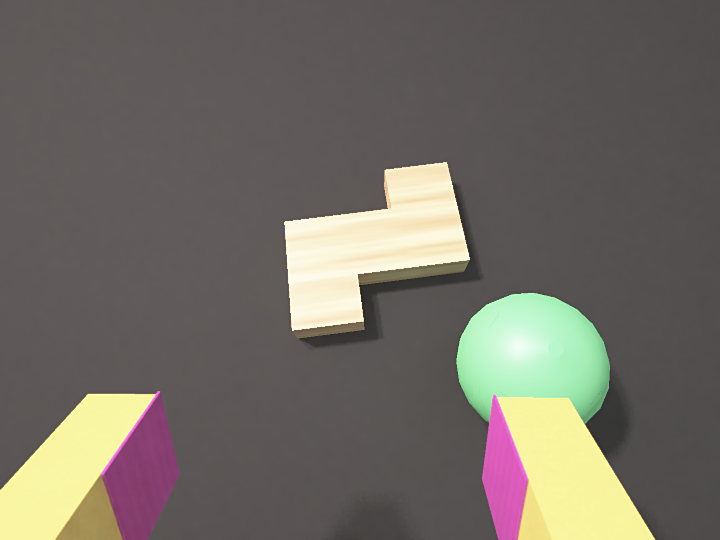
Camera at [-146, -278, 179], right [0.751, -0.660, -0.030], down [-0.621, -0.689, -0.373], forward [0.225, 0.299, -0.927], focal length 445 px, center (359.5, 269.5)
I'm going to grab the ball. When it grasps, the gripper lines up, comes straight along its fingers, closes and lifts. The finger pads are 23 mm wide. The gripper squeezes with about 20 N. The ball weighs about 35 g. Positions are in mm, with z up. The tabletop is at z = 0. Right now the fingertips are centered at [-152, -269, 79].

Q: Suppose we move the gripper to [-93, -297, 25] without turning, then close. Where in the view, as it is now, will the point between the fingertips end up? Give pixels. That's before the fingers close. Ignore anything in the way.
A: [531, 380]

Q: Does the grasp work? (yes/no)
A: yes

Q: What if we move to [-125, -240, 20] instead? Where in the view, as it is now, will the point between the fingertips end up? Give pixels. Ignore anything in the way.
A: [349, 324]

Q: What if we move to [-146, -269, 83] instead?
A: [346, 416]
